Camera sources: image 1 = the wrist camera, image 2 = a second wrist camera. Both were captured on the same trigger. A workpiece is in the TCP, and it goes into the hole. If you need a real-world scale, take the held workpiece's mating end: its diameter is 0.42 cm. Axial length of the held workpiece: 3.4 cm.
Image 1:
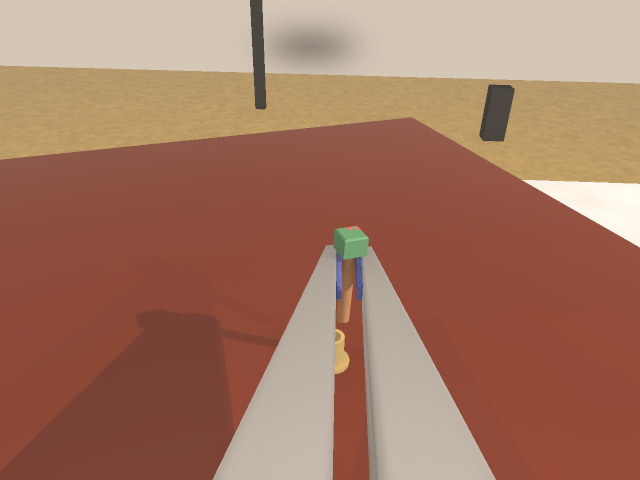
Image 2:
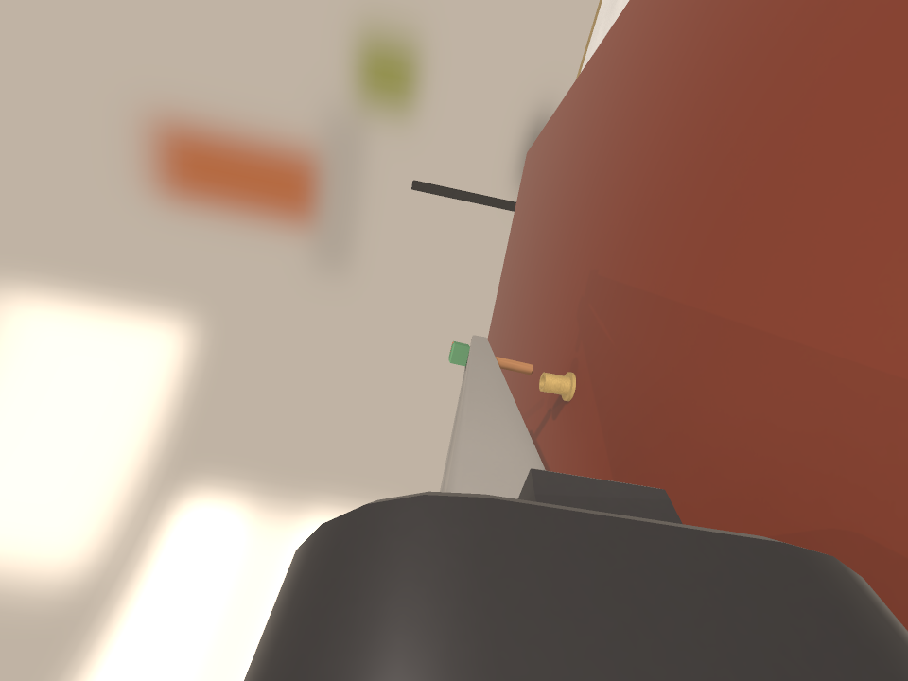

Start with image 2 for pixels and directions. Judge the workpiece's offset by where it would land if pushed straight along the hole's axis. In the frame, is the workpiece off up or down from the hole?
up
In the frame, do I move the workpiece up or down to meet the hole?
down
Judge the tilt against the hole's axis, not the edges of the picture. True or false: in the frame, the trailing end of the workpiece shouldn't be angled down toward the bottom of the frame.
False
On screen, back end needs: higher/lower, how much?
Lower, 2.0°
